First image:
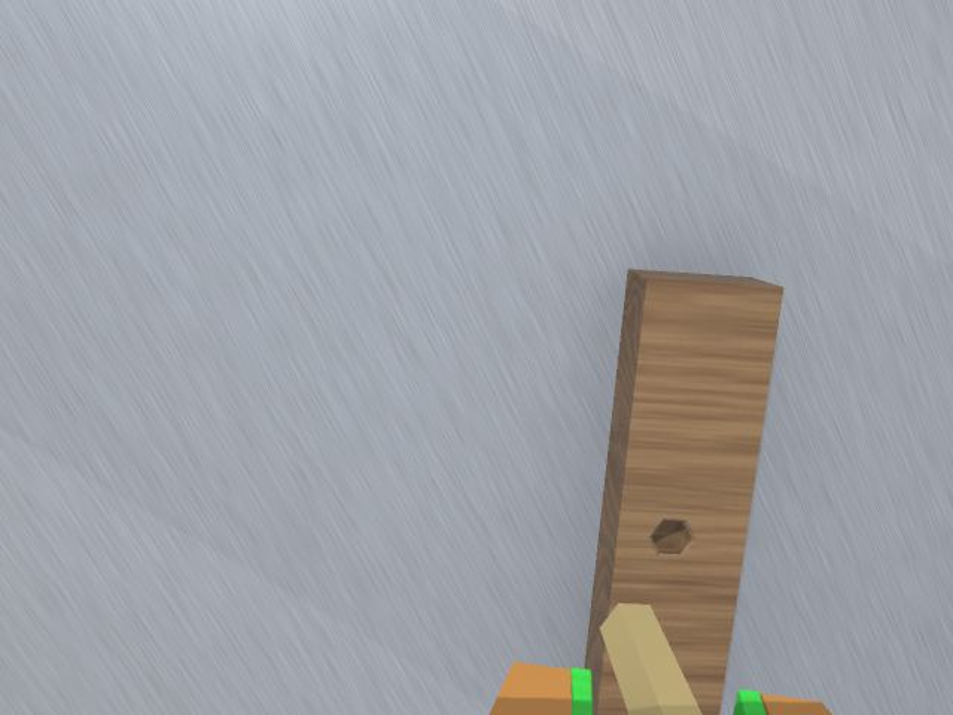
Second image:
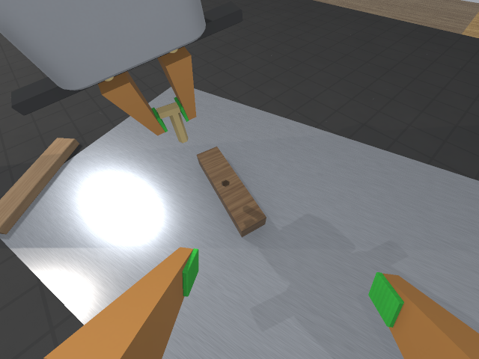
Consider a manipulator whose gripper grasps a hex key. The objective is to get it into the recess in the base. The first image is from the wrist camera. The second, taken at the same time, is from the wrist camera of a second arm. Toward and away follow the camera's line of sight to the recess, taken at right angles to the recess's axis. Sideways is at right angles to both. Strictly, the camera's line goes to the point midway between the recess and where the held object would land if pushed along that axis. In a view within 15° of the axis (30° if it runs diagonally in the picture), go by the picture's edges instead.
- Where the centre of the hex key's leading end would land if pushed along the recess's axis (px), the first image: (562, 461)
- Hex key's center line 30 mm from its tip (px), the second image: (172, 109)
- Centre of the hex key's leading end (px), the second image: (183, 140)
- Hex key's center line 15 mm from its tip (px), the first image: (659, 698)
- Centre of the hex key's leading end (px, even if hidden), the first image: (630, 627)
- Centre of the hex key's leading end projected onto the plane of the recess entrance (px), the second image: (198, 182)
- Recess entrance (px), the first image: (672, 539)

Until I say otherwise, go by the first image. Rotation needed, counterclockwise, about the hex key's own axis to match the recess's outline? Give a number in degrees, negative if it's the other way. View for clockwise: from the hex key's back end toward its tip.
0
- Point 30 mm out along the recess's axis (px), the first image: (718, 611)
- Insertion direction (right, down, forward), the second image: [0.03, 0.57, 0.82]
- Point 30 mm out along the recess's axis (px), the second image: (223, 166)

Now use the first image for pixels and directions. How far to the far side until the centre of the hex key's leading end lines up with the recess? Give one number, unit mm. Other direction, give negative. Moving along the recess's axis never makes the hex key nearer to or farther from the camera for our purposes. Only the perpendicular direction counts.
27.5

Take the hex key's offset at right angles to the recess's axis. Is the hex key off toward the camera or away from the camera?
toward the camera
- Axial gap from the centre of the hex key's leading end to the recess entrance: 64.2 mm
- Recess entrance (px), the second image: (225, 183)
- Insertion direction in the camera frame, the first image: [-0.04, -0.21, 0.98]
